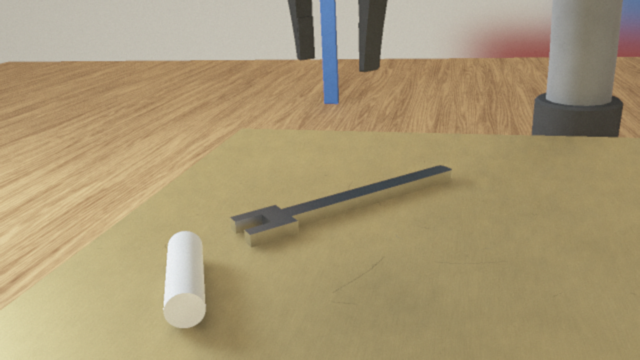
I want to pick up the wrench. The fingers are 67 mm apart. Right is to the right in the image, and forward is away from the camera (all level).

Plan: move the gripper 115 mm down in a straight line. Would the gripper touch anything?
Yes.
